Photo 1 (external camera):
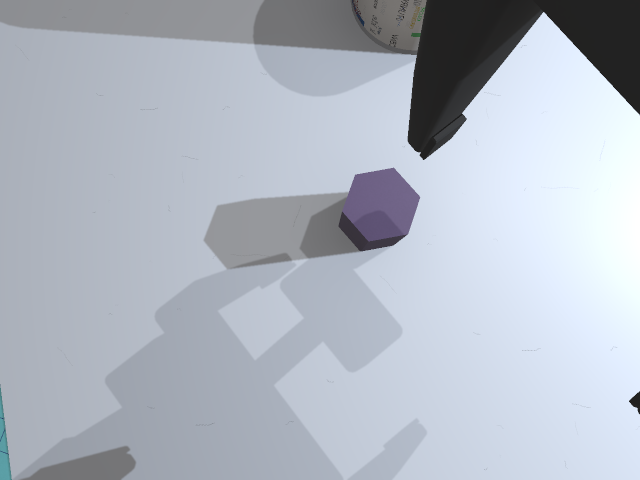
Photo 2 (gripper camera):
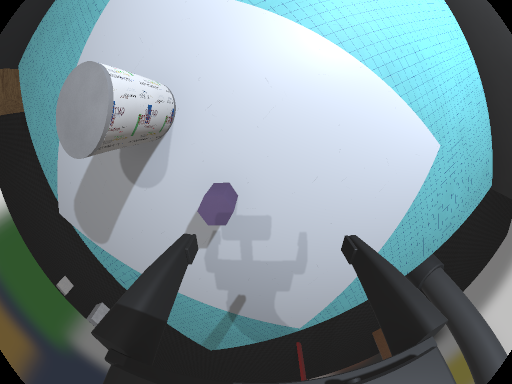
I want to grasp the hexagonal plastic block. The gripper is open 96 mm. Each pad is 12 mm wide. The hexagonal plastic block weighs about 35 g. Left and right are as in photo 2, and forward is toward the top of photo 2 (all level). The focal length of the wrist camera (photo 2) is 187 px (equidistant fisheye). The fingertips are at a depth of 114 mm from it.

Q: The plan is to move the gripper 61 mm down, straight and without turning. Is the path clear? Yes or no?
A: Yes

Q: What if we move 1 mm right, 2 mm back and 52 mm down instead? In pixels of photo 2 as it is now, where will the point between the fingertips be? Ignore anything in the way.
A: [269, 211]

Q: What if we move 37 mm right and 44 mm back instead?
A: [316, 287]
